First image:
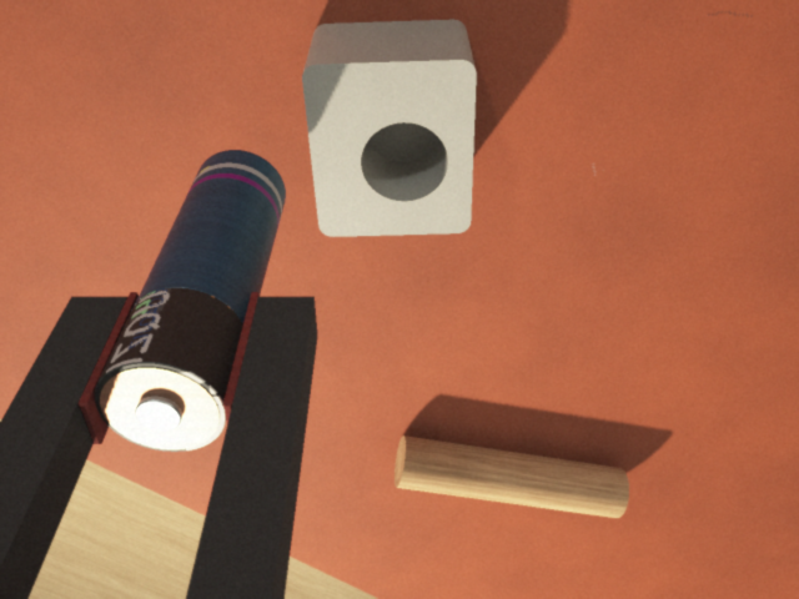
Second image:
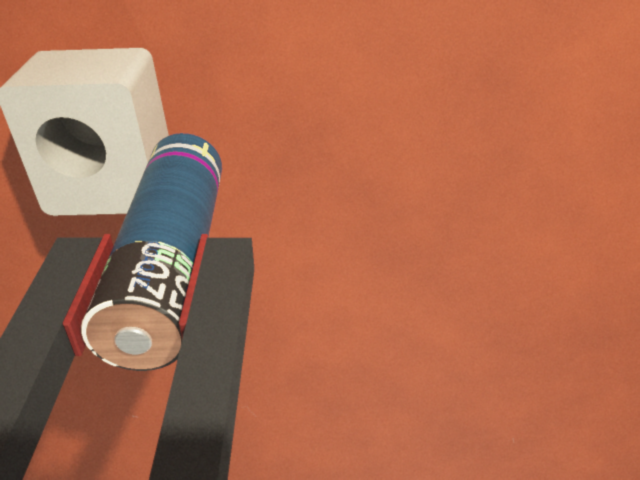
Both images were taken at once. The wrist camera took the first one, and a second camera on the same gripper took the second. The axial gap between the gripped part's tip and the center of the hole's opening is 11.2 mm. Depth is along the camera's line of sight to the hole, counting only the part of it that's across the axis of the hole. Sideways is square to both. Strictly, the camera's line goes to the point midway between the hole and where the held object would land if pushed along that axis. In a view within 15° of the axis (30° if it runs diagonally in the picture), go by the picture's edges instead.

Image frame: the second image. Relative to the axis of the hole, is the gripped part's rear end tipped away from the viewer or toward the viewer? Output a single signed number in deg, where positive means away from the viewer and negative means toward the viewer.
-1
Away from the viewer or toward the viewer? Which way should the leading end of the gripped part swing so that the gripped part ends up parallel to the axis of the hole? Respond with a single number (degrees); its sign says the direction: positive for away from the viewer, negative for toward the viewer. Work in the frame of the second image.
-1
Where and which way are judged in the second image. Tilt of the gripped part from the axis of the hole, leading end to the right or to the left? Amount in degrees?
Left, 1 deg
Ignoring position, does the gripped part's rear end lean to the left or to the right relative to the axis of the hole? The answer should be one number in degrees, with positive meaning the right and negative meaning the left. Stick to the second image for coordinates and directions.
1
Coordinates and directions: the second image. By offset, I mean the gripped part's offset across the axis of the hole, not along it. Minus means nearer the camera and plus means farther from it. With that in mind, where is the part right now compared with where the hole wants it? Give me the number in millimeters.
-21.5 mm
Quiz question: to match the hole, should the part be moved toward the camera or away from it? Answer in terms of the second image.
Away from it
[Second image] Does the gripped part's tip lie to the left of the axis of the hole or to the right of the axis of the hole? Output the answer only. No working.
Right
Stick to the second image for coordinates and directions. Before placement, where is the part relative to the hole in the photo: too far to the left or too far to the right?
It's too far to the right.
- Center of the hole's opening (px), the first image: (404, 163)
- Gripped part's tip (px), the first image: (241, 189)
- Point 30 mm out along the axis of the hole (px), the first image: (405, 229)
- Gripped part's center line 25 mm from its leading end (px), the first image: (219, 250)
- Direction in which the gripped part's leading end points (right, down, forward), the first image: [0.02, -0.63, 0.78]
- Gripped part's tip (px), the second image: (186, 164)
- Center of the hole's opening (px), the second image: (71, 148)
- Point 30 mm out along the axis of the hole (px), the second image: (35, 202)
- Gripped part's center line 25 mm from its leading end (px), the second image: (172, 212)
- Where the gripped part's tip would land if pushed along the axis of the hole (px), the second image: (193, 145)
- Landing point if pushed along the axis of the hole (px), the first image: (249, 166)
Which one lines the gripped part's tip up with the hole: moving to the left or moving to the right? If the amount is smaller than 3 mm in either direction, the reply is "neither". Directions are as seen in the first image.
Right
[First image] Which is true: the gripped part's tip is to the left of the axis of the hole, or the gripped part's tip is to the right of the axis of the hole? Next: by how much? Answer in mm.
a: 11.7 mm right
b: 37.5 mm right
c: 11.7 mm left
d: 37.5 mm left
d
